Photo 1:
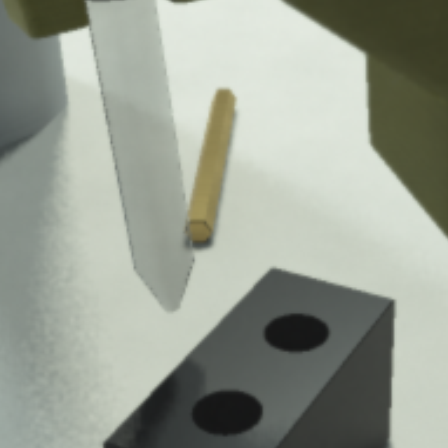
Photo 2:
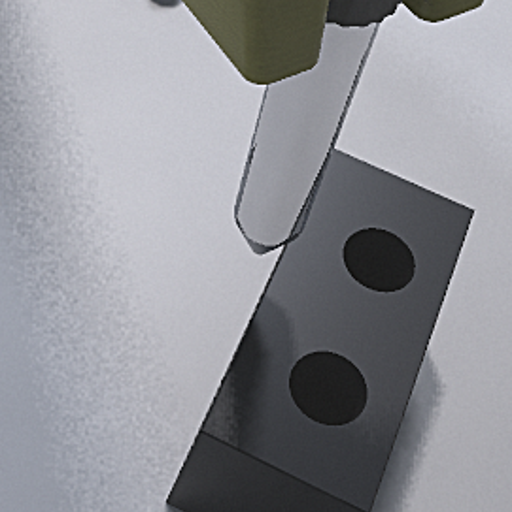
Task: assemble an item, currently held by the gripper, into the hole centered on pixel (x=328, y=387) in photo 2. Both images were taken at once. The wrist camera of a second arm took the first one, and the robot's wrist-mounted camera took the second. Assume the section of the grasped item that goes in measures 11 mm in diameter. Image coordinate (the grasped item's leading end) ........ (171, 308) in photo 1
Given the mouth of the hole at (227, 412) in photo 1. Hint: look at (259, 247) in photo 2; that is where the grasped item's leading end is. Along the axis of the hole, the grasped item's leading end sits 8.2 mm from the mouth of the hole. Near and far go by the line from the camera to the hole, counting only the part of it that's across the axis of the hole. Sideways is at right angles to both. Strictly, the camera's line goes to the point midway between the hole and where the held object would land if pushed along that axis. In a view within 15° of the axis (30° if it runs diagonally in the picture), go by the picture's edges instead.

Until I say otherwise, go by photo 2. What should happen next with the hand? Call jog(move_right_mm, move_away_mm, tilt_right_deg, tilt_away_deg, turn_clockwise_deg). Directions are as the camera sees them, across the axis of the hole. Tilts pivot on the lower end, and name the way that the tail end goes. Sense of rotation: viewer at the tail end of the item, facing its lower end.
jog(19.9, -11.7, 3, 2, 0)
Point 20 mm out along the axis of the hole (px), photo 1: (221, 318)
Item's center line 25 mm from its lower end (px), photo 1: (151, 187)
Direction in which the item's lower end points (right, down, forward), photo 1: [0.09, 0.79, 0.60]
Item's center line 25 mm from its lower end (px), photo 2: (287, 158)
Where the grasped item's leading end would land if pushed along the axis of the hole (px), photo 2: (248, 271)
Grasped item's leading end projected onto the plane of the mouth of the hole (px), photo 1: (175, 344)
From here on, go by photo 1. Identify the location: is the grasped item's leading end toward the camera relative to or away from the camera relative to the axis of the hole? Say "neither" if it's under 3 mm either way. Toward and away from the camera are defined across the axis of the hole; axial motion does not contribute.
Away
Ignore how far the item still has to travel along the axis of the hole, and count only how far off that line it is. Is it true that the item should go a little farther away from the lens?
No
